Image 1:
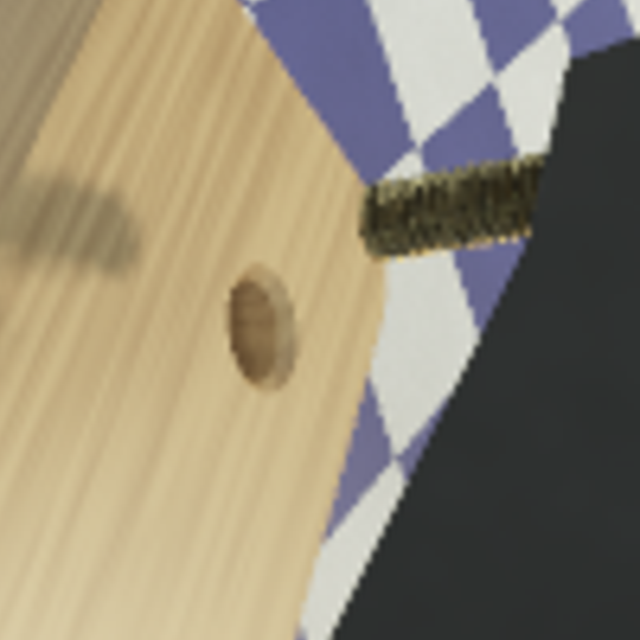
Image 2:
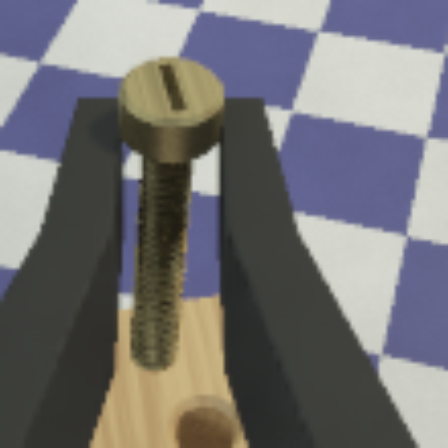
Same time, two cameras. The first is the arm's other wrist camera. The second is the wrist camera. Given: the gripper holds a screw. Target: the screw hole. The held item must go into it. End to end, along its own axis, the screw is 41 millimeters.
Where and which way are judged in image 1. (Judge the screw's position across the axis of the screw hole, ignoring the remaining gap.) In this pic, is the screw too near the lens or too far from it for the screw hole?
Too near
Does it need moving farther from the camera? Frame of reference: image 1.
Yes.
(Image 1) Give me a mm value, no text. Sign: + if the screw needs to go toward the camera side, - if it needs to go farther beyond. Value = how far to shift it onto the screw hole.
-3
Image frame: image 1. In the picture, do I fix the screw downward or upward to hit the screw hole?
Fix it downward in the picture.
